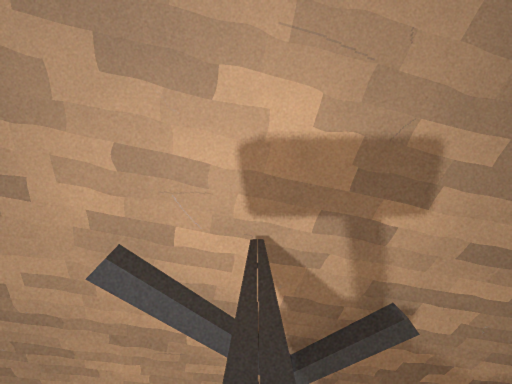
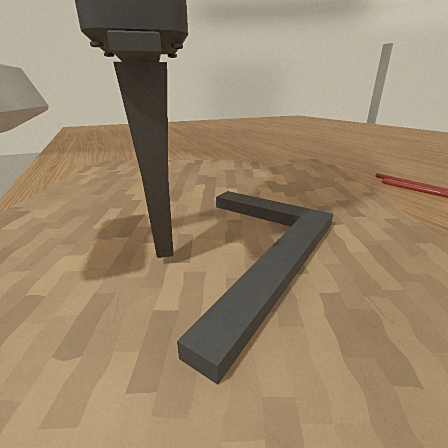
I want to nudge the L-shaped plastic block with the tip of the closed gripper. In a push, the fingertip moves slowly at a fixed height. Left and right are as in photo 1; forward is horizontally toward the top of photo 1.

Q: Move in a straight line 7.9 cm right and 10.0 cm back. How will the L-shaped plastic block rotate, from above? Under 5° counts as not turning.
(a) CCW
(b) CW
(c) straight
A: b

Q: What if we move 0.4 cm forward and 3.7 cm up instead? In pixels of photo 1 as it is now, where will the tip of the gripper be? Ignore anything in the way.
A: (258, 312)
